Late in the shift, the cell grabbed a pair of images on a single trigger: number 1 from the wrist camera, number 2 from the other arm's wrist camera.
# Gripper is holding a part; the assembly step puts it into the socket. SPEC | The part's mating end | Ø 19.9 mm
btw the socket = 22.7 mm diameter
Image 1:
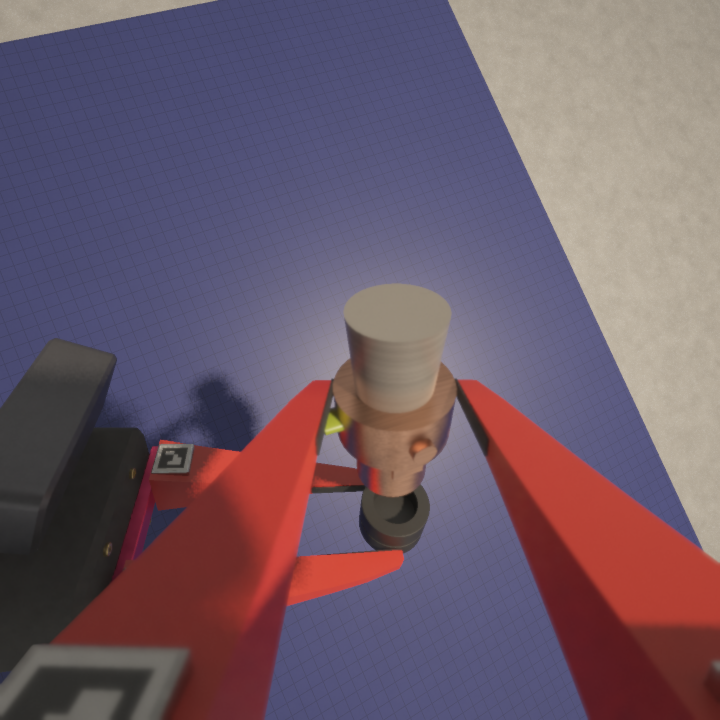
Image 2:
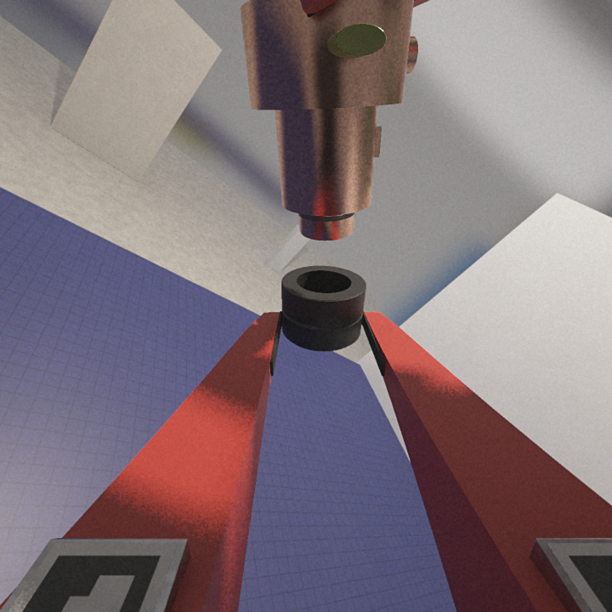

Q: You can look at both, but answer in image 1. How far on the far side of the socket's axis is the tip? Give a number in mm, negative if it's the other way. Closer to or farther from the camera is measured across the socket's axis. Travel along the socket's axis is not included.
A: -2
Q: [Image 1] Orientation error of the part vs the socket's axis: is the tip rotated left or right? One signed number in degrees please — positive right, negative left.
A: 6
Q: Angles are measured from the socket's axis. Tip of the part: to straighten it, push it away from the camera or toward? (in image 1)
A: Away
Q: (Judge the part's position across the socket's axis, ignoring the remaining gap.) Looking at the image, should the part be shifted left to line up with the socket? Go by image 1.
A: No
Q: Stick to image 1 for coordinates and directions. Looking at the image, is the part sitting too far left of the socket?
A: Yes
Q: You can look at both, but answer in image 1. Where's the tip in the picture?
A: (390, 478)
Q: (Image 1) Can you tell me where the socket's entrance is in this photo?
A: (395, 501)
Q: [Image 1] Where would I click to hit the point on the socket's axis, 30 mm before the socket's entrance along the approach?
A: (403, 469)
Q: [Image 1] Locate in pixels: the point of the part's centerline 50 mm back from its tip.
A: (393, 404)
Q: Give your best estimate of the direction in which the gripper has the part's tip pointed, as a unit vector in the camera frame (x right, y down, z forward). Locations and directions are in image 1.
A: [0.03, 0.77, 0.64]
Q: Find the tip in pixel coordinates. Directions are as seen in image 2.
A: (326, 230)
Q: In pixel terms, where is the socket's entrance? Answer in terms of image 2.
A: (323, 280)
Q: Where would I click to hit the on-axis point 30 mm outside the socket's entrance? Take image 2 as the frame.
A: (328, 206)
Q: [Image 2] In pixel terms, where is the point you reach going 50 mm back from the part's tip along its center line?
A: (325, 60)
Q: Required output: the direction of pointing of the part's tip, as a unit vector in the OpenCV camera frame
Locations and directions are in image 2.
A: [0.04, 0.84, 0.55]
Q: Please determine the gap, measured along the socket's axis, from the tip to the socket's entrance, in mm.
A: 22 mm
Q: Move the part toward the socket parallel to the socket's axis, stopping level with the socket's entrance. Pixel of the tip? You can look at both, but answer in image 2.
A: (323, 286)
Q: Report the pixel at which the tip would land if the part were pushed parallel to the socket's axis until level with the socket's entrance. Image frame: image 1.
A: (385, 502)
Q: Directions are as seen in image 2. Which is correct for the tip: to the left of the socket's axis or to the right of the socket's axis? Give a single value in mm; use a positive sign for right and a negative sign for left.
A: 0
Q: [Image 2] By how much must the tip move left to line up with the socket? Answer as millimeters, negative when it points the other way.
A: 0
